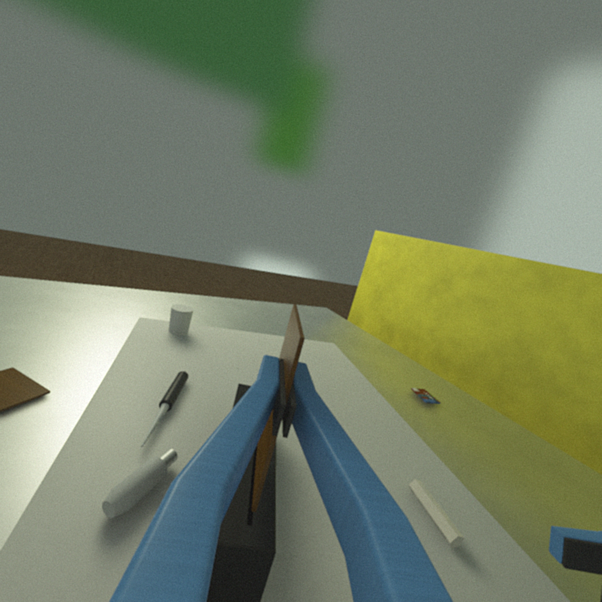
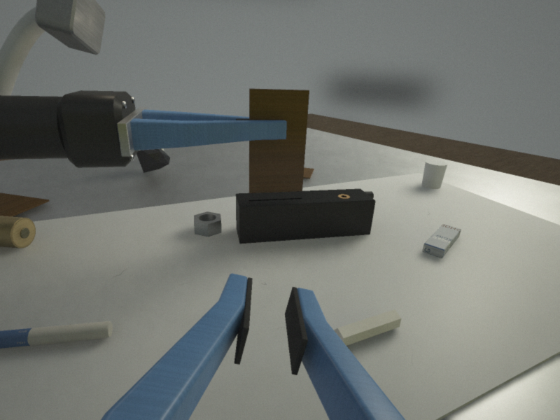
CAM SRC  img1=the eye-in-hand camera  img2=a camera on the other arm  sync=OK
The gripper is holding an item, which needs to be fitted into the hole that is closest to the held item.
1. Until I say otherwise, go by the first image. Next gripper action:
It's lined up and straight, so push it straight in.
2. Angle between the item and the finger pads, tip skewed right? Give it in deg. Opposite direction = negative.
0
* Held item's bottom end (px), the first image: (257, 468)
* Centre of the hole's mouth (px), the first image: (253, 480)
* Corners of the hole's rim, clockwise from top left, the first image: (254, 446), (258, 447), (252, 525), (246, 524)
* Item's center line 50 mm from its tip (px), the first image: (278, 389)
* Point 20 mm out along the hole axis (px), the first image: (261, 450)
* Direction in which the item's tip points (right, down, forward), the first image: [-0.25, 0.94, 0.22]
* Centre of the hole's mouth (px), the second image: (275, 199)
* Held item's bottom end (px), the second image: (276, 191)
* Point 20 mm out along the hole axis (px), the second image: (276, 179)
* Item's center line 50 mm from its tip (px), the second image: (278, 137)
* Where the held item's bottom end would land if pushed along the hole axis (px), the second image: (275, 199)
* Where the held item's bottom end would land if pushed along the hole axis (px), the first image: (254, 480)
